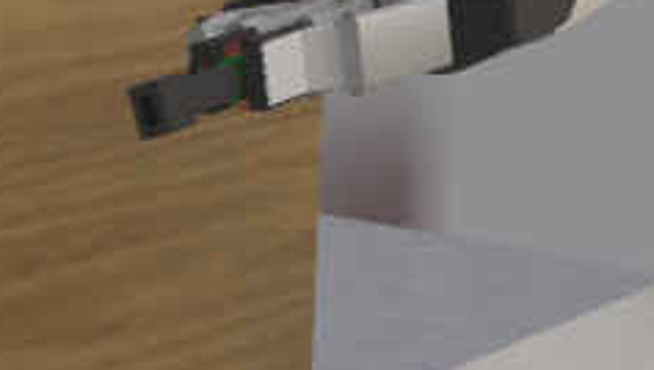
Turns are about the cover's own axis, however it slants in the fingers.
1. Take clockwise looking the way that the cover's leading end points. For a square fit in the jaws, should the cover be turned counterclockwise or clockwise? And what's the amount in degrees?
10° counterclockwise

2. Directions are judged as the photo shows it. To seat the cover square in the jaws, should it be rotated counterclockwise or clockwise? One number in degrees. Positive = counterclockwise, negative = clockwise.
-10

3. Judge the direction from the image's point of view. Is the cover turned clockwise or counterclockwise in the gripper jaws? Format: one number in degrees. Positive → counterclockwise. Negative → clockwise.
10
